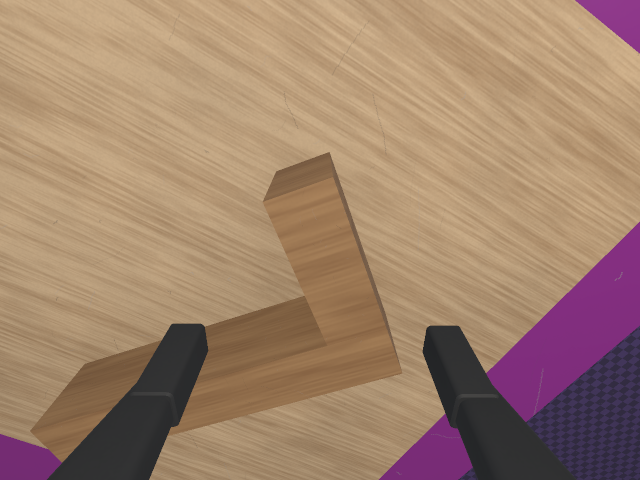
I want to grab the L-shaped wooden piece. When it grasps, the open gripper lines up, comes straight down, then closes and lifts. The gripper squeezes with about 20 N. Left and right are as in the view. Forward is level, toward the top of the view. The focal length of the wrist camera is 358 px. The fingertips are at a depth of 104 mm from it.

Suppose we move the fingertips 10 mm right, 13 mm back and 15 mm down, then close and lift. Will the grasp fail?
No

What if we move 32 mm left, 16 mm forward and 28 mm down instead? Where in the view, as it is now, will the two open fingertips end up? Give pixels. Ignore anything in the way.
[130, 246] and [313, 248]

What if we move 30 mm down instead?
[230, 283] and [402, 285]

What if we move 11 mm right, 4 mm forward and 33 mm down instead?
[261, 268] and [431, 269]

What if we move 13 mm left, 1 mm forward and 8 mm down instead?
[171, 319] and [375, 320]
